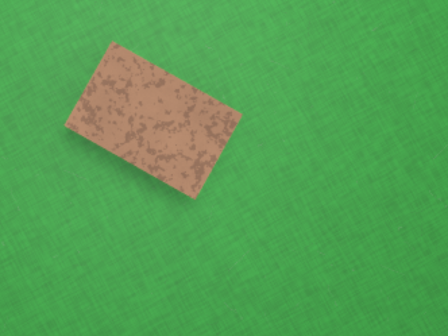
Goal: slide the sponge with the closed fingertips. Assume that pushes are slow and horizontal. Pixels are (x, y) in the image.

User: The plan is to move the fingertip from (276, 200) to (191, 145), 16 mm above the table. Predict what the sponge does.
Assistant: It slides along with almost no turn.
